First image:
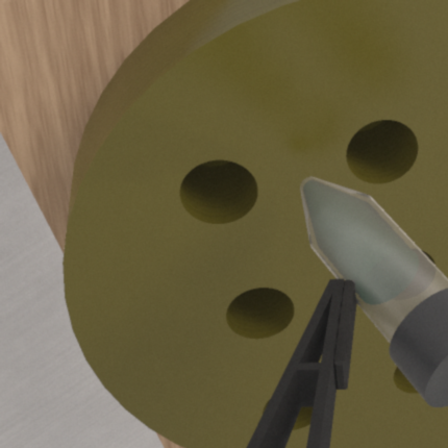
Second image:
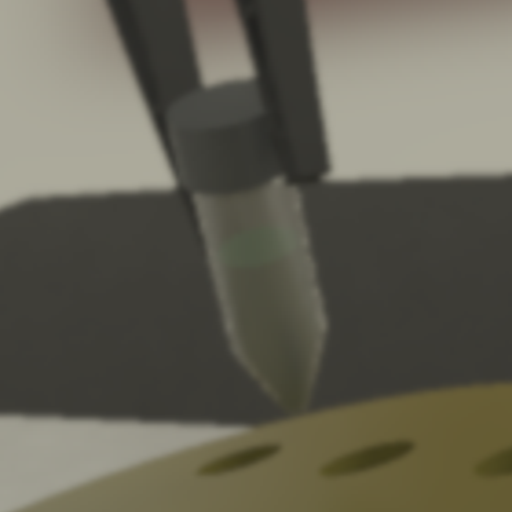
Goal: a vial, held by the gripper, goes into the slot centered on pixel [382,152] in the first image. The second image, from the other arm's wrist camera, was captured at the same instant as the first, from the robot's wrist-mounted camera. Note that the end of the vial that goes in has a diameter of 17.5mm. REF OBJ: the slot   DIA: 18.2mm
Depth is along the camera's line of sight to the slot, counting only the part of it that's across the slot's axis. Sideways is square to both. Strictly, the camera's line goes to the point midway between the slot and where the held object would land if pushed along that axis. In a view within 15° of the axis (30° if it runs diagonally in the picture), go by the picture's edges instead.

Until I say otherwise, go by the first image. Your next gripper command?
Swing the vial's rear end 17° to the left and 14° toward the viewer, pivoting on its leading end. Move the vial 19.3 mm to the right and 4.7 mm away from the viewer. Then push it straight in.
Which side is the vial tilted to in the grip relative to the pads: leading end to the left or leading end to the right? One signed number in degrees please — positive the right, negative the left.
-35
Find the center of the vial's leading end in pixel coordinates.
[308, 184]
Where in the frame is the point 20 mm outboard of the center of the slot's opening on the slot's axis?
[402, 196]
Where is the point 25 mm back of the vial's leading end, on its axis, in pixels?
[366, 250]
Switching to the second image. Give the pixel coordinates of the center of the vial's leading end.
[296, 407]
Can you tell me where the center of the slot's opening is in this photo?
[366, 458]
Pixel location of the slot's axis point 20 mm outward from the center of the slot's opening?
[336, 351]
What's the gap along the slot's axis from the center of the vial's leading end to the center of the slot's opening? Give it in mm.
9.4 mm
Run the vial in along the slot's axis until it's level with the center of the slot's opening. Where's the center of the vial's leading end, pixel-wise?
[310, 454]
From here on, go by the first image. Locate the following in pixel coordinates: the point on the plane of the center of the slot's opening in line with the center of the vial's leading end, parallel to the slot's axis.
[302, 163]
